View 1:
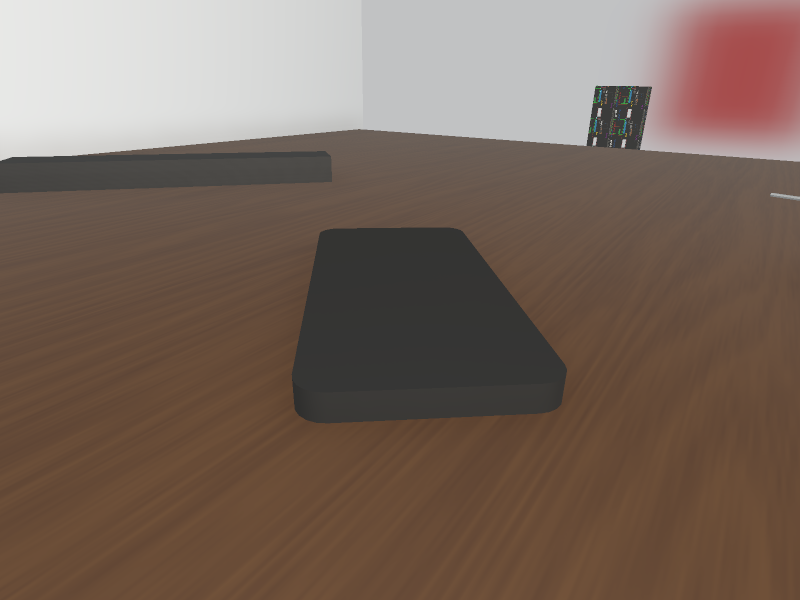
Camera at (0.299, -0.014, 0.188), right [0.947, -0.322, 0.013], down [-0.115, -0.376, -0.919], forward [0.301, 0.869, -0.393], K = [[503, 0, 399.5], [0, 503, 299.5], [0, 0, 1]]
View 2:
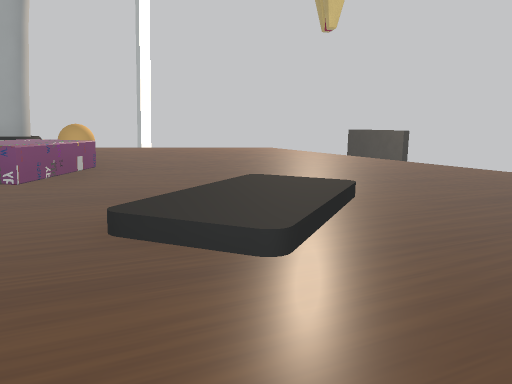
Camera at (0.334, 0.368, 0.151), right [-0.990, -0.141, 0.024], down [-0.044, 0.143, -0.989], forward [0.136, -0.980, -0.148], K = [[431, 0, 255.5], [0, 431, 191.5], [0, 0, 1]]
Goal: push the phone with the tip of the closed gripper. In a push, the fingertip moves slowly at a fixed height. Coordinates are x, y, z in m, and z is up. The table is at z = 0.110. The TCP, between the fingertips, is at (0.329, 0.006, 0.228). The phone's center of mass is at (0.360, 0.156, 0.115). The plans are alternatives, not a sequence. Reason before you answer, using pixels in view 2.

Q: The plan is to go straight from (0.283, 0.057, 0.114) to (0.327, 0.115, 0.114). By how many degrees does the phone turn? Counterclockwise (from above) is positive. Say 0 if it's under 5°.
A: Center of mass: (261, 200)
Path: (388, 183) to (326, 192)
Looking along the push, its line passes 0.001 m left of the center of mass.
That leaves almost no lever to turn it.
Answer: 0

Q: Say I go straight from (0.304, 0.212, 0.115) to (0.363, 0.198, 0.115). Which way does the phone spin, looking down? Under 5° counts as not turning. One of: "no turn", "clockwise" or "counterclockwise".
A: Center of mass: (261, 200)
Path: (397, 231) to (242, 215)
Looking along the push, its line passes 0.041 m left of the center of mass.
Pushing on the left turns it clockwise.
Answer: clockwise

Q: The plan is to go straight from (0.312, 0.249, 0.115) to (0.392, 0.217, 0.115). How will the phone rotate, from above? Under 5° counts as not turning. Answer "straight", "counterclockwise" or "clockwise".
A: Center of mass: (261, 200)
Path: (391, 261) to (156, 221)
Looking along the push, its line passes 0.068 m left of the center of mass.
Pushing on the left turns it clockwise.
Answer: clockwise
